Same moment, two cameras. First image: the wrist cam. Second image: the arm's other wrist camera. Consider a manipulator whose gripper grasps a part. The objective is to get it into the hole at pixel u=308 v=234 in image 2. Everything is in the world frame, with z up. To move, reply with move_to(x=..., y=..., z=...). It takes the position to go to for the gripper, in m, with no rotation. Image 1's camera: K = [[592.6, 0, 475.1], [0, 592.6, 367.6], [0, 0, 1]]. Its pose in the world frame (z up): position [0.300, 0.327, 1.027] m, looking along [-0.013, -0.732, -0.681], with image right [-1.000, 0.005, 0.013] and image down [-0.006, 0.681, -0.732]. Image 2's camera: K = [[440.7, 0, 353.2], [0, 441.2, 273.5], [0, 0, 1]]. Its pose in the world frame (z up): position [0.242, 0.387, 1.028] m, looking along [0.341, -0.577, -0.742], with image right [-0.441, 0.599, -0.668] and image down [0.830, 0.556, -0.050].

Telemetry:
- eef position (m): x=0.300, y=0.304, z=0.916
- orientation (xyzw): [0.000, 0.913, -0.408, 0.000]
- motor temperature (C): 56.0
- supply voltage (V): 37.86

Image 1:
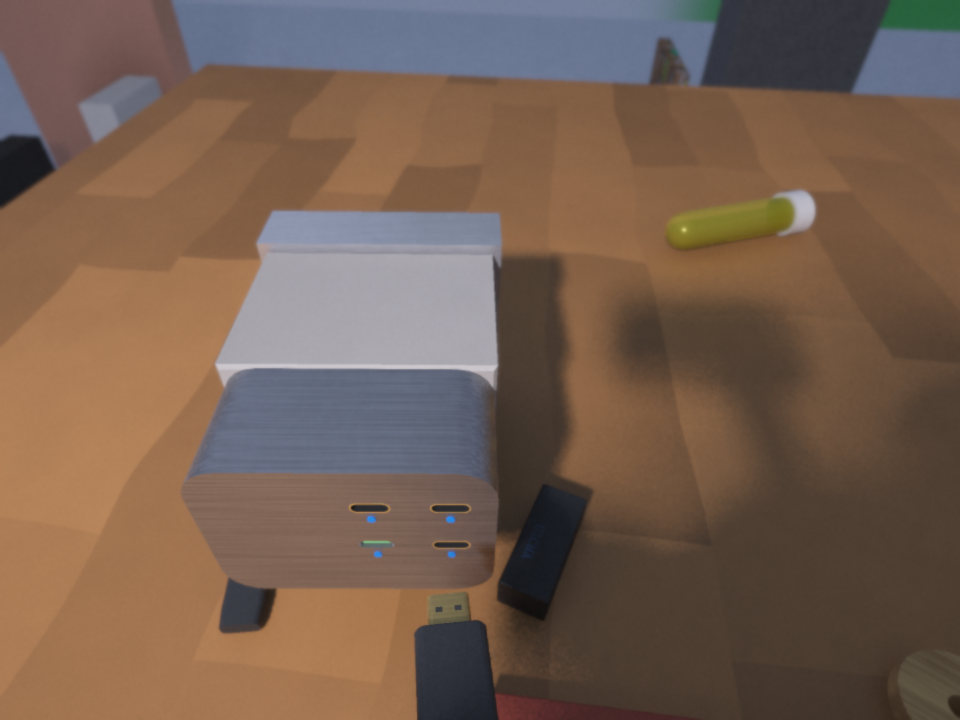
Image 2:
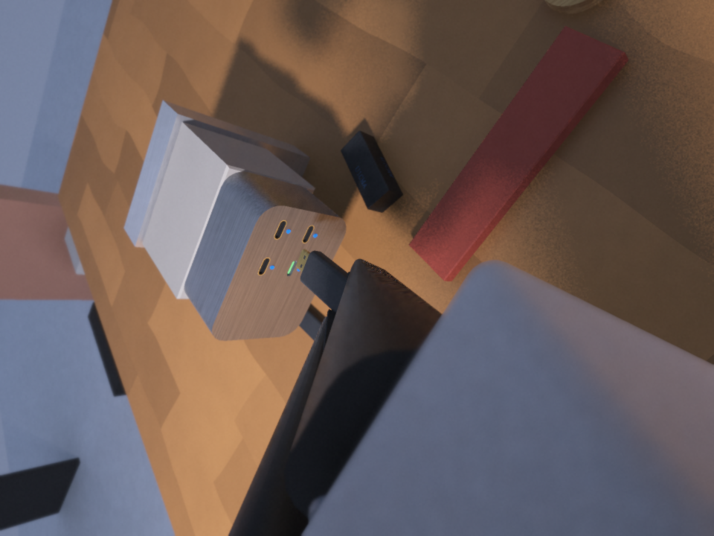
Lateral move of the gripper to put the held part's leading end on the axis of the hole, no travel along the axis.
move_to(x=0.300, y=0.304, z=0.895)
